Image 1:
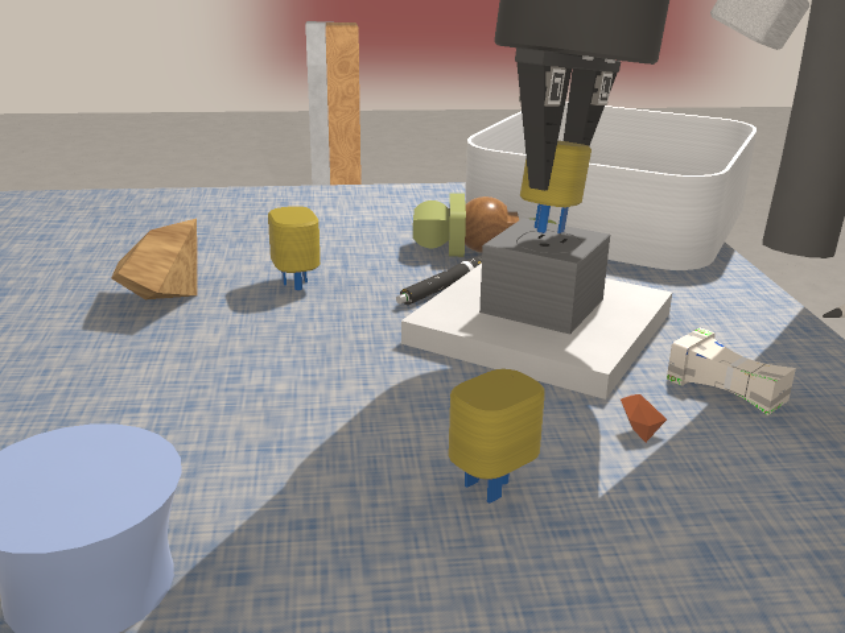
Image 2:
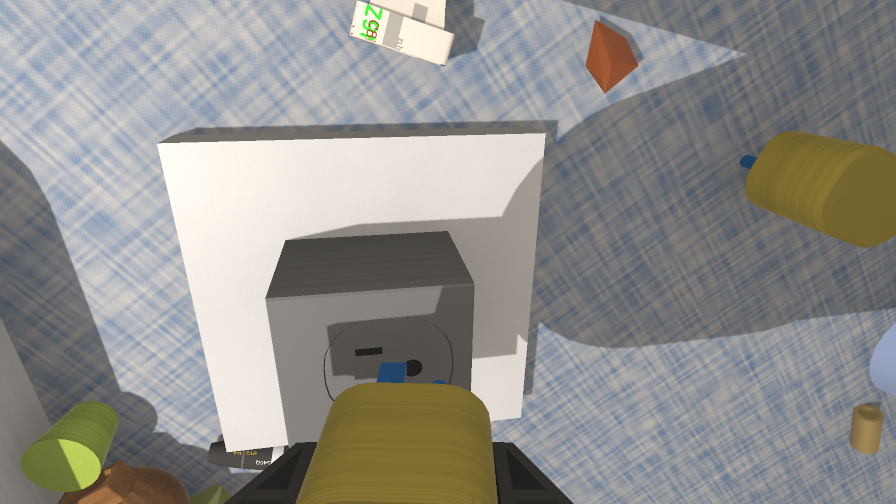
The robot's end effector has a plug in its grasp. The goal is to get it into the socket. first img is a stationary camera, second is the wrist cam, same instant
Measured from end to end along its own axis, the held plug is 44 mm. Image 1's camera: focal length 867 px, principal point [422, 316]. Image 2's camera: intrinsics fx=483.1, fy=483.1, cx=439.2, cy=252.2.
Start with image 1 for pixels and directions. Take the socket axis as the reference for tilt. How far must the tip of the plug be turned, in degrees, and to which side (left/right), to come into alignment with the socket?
5.4 degrees, right
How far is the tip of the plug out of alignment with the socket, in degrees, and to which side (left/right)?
5.4 degrees, left
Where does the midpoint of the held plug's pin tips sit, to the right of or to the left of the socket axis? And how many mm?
left, 2.1 mm
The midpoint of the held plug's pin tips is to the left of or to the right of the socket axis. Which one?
left
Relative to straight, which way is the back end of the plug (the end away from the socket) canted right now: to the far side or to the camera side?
Far side
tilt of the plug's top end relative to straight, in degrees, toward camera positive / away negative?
-10.1°
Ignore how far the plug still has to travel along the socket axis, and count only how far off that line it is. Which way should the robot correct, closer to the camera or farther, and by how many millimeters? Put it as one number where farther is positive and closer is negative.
+5.5 mm
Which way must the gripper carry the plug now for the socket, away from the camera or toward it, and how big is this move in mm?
Away from the camera, 5.5 mm.
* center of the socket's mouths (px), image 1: [548, 241]
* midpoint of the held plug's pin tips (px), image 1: [545, 231]
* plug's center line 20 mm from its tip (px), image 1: [552, 192]
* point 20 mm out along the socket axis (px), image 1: [551, 204]
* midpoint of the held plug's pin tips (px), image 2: [415, 386]
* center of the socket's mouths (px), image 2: [390, 370]
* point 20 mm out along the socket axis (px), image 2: [396, 424]
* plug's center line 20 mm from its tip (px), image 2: [408, 445]
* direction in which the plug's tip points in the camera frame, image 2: [0.03, -0.37, 0.93]
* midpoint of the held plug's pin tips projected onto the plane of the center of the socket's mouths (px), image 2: [412, 368]
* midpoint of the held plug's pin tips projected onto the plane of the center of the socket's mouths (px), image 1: [544, 244]
